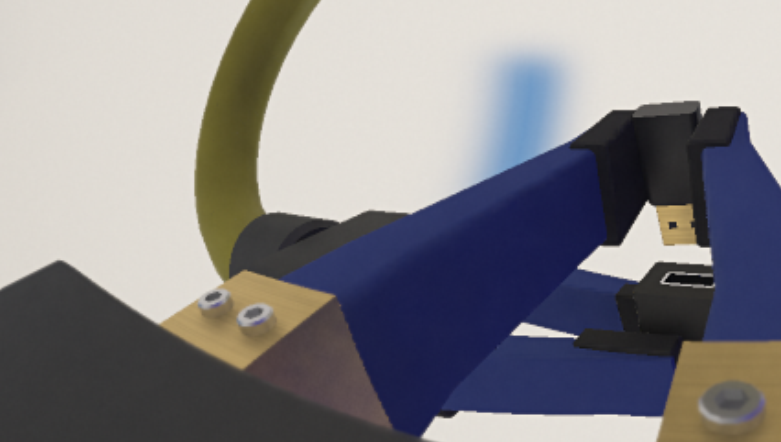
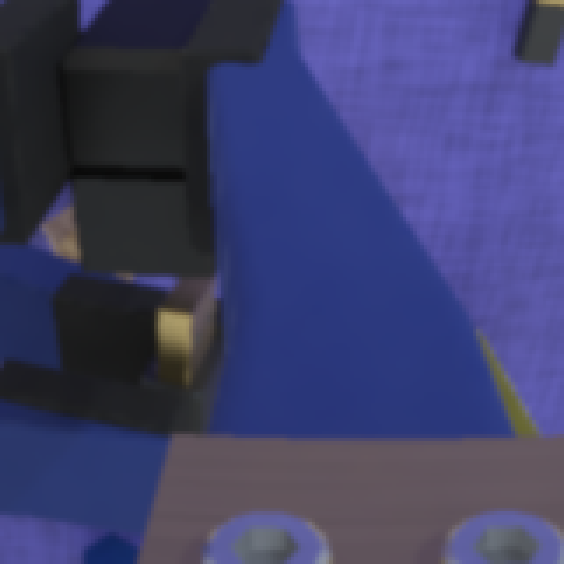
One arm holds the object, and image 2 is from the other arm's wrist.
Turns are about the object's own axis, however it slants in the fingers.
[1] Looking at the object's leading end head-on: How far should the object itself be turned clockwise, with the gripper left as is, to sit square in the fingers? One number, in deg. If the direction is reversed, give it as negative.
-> -0.1
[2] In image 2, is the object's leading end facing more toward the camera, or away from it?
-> toward
